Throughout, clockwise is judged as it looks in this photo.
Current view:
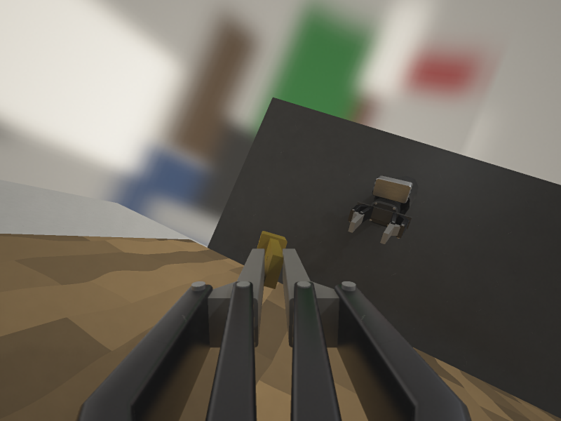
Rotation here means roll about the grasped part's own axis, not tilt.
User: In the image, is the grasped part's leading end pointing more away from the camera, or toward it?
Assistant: Away
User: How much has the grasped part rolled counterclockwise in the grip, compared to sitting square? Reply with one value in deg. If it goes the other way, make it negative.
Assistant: -17
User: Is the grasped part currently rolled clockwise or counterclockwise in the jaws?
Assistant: Clockwise
